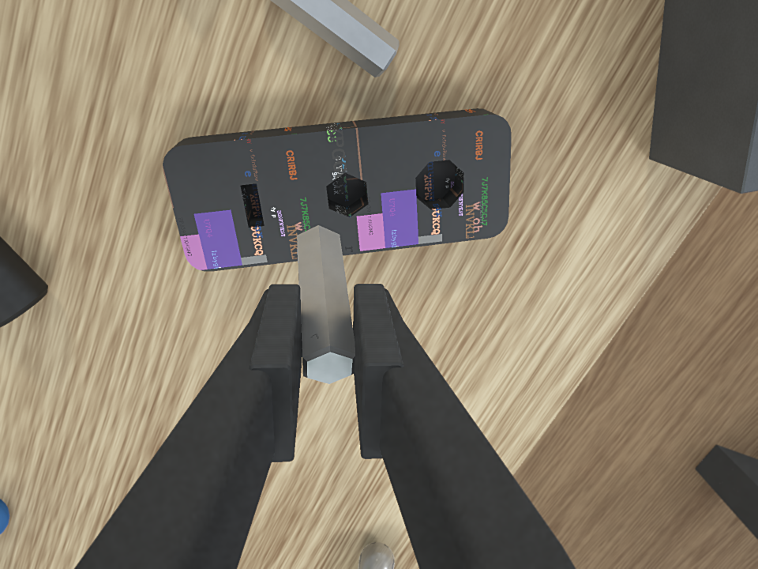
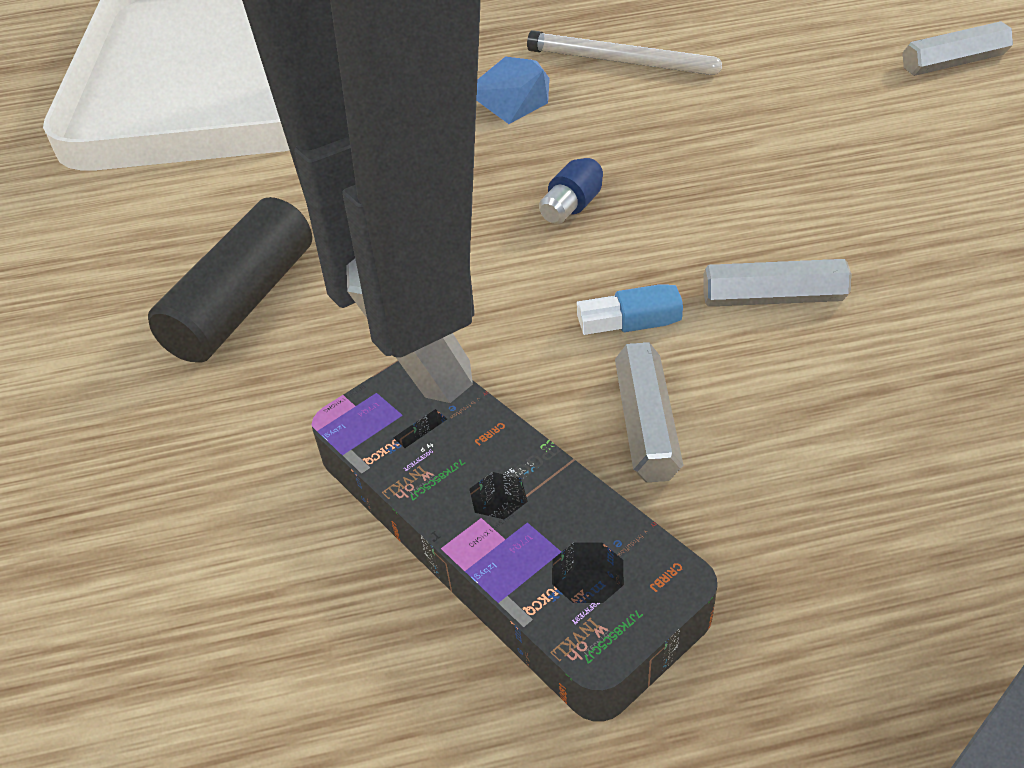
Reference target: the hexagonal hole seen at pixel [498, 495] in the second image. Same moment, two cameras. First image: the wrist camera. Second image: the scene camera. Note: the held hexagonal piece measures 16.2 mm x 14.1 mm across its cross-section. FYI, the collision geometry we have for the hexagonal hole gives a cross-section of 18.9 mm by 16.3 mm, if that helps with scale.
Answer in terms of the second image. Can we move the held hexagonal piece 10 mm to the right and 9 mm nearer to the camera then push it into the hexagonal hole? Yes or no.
No. Tilt the held hexagonal piece's back end 15° to the right and 10° further from the camera, pivoting on its leading end. Turn it 7° anticlockwise, as seen from its back end. Then make that move, and push it straight in.
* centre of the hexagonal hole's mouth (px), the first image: x=347, y=195
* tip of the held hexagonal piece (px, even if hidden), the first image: x=318, y=242
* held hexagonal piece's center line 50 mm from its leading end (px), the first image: x=328, y=359
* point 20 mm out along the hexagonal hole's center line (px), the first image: x=351, y=210
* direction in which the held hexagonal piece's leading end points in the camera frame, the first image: [-0.14, -0.68, 0.72]
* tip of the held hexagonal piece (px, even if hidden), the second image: x=449, y=381
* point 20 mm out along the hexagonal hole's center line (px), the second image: x=493, y=452
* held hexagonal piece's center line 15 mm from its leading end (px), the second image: x=429, y=352
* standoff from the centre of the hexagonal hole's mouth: 42 mm
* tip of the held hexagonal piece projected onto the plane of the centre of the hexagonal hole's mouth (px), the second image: x=463, y=475
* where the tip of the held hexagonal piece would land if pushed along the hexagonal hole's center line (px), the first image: x=316, y=205
